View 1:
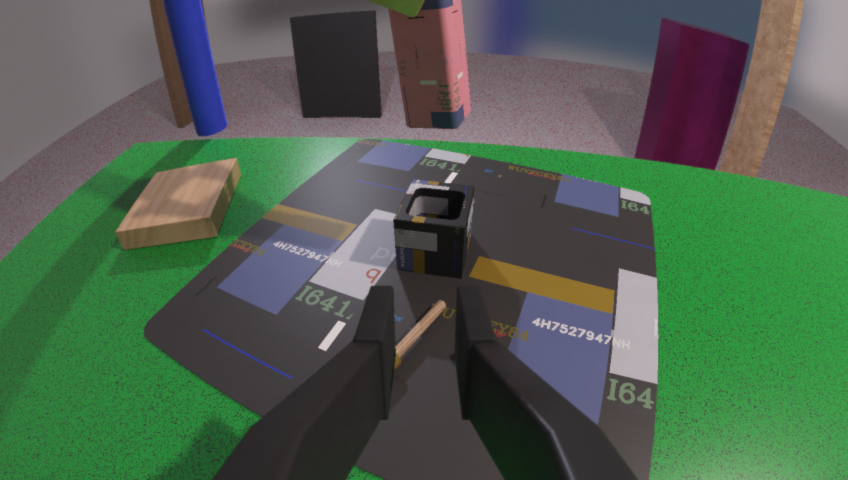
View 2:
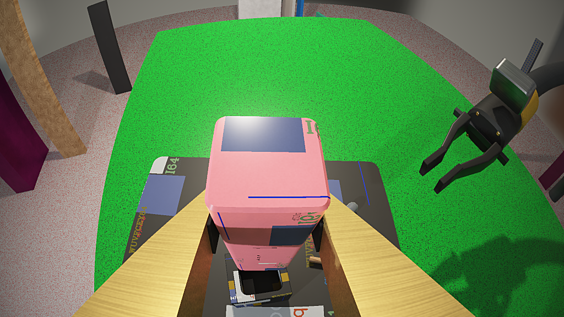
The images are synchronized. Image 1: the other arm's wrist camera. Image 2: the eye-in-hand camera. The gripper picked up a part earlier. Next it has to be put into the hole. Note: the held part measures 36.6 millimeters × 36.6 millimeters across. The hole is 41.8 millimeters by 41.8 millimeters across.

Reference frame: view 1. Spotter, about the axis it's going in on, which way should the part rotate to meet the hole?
Counterclockwise
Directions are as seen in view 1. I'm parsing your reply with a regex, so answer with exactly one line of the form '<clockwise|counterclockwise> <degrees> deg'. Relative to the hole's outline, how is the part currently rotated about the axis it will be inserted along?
clockwise 8 deg
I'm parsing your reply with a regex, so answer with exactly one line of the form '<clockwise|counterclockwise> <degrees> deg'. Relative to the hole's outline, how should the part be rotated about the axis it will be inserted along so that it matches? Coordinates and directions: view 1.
counterclockwise 8 deg
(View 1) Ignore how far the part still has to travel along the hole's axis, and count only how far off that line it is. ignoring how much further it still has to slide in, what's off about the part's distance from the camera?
it's too close
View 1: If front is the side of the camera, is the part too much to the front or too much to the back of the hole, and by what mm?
Too much to the front, 5.3 mm.
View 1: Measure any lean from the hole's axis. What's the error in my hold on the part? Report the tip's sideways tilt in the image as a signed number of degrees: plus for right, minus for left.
6°
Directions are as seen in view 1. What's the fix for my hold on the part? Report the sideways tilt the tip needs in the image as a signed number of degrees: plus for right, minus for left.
-6°
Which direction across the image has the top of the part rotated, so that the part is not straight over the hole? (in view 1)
Left
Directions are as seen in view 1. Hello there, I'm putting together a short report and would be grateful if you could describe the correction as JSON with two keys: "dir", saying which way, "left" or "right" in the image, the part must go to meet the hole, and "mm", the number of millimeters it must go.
{"dir": "left", "mm": 2.3}
